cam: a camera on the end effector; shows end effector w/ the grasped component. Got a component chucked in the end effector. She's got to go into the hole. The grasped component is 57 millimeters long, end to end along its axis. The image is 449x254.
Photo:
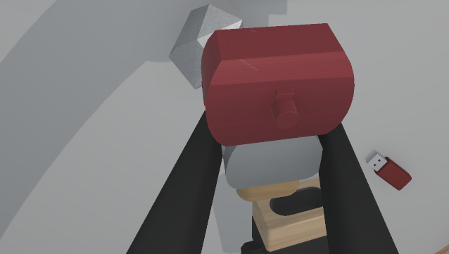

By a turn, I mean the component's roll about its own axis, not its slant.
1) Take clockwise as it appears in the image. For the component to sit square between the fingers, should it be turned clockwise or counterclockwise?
Clockwise
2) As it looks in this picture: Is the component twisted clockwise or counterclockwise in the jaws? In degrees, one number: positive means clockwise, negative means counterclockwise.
-14
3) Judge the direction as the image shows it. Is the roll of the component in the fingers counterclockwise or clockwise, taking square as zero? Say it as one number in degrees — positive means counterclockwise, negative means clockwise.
14
